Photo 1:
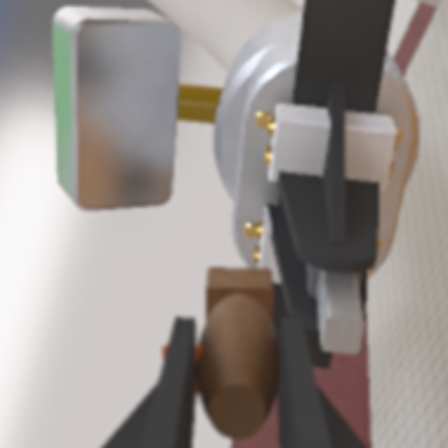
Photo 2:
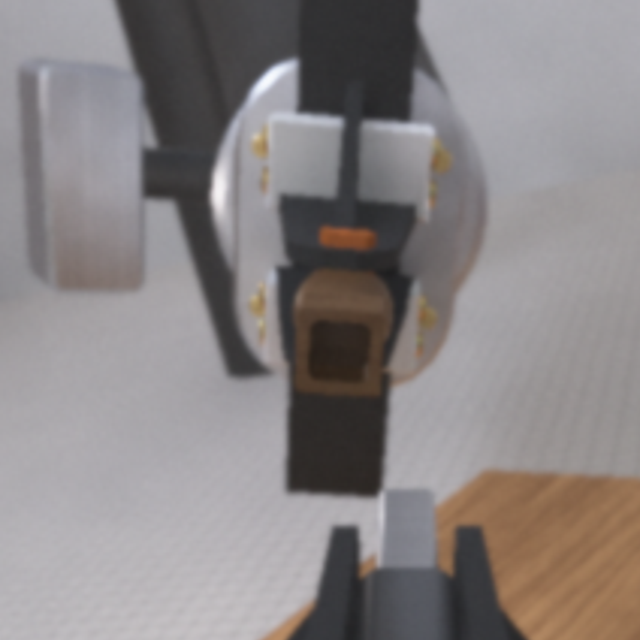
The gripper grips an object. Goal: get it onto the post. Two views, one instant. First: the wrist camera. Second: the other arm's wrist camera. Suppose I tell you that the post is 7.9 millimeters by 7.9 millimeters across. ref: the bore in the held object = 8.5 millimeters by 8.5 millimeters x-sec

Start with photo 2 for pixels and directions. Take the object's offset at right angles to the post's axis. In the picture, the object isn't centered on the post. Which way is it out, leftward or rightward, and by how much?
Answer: Leftward, 11.2 mm

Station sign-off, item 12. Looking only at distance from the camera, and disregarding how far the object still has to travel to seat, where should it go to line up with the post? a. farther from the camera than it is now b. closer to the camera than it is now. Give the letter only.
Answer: a

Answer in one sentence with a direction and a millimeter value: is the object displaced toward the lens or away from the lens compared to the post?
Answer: It is displaced 20.8 mm toward the lens.

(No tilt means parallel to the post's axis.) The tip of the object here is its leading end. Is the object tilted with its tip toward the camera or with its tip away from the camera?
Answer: It's tilted 2.2° with its tip toward the camera.

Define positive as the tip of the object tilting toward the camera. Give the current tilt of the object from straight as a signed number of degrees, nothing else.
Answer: 2.2

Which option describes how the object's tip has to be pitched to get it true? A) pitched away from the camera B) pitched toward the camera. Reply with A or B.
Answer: A
